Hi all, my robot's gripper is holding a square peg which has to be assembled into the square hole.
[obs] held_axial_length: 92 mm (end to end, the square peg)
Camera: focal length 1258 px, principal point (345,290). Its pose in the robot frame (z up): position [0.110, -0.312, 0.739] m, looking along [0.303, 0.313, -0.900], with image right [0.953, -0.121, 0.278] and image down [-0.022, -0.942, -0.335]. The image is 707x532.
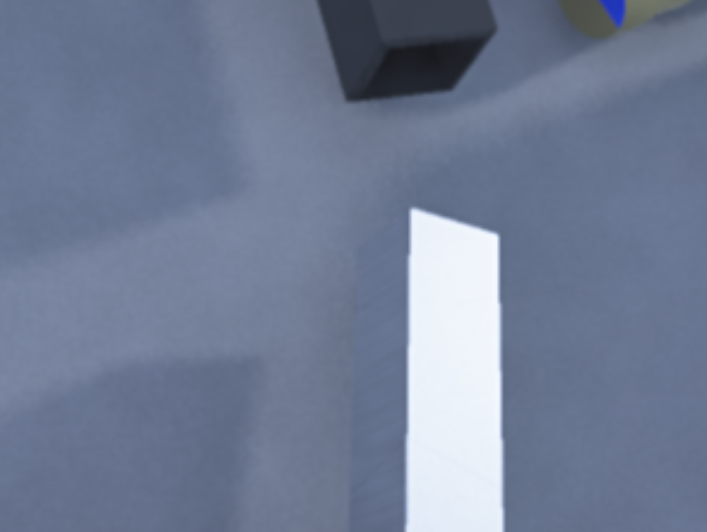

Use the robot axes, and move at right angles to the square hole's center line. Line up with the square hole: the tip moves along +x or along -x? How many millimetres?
+x, 4.2 mm

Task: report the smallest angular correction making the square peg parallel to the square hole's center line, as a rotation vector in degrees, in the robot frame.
[3, 0, 18]

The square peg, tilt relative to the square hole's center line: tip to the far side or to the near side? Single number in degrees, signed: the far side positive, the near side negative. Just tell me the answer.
+11

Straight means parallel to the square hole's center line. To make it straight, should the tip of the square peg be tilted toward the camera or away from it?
The tip should be tilted 11° toward the camera.

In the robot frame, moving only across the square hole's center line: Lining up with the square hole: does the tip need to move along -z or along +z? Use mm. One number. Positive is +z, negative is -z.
+2.6

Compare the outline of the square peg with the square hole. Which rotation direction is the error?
Clockwise

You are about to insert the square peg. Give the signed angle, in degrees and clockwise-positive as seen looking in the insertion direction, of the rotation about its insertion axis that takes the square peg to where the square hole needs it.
-14°

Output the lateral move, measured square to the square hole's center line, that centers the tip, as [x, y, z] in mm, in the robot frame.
[4.2, 0.6, 2.6]
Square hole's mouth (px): (420,69)
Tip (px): (426,235)
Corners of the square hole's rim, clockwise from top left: (389,47), (485,38), (448,88), (358,98)
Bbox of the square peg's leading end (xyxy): [366, 207, 487, 261]
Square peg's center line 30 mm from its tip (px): (424,495)
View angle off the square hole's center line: 66°
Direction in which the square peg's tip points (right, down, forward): [0.03, -0.91, 0.41]
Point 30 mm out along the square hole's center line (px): (494,309)
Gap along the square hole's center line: 19.5 mm
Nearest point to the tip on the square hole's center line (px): (467,222)
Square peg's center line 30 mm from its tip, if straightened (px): (502,493)
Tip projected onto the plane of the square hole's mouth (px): (381,83)
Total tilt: 18°
